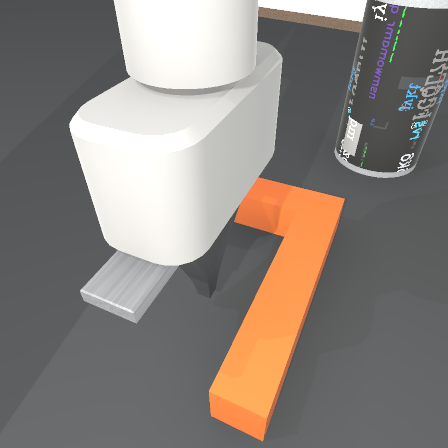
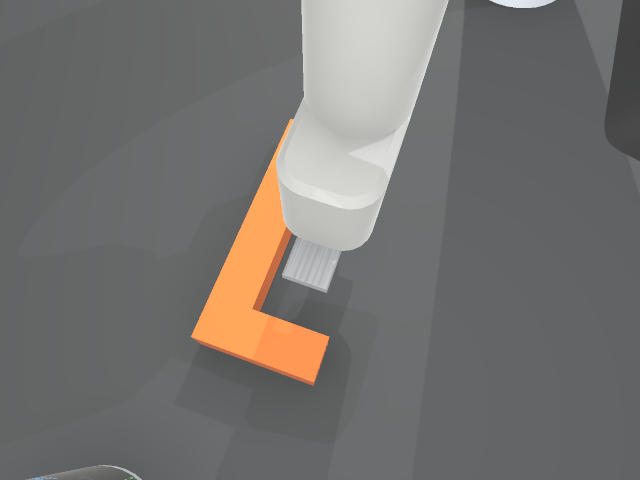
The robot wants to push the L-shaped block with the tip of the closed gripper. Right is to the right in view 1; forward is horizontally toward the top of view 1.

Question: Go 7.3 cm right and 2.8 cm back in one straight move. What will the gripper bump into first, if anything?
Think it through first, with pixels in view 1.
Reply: Path of the gripper's tip: [207, 292] to [360, 338]
Height above the table: 1.1 cm to 1.1 cm
After 2.2 cm, a finger hits the L-shaped block at [257, 292].
Answer: The L-shaped block
